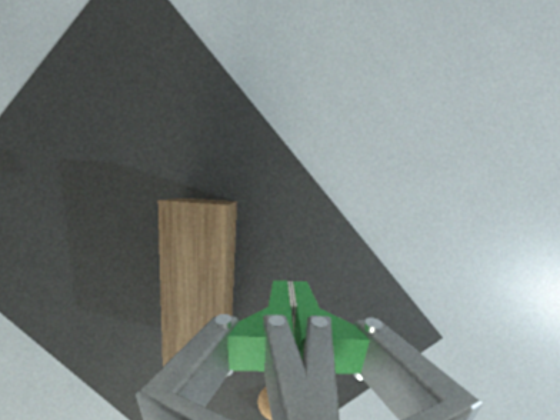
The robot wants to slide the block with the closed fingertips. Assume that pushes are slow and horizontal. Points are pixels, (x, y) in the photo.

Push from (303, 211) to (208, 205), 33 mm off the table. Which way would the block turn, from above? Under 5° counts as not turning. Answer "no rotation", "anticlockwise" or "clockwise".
anticlockwise
